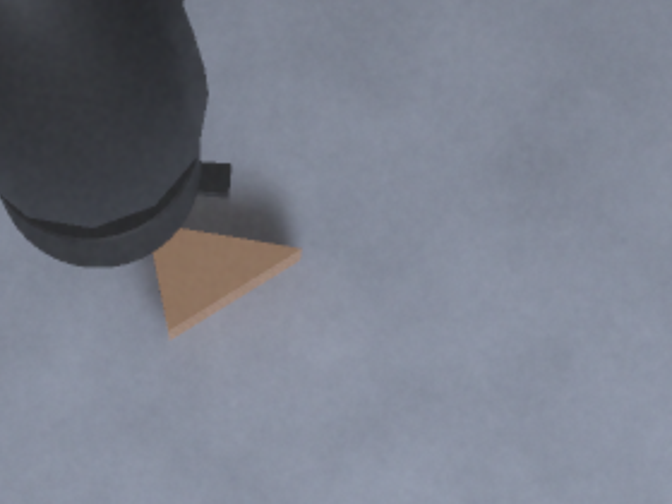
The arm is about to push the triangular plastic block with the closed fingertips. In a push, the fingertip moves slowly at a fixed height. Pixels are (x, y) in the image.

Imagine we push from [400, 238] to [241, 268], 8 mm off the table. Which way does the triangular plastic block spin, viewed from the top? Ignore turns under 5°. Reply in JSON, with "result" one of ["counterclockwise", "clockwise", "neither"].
{"result": "neither"}
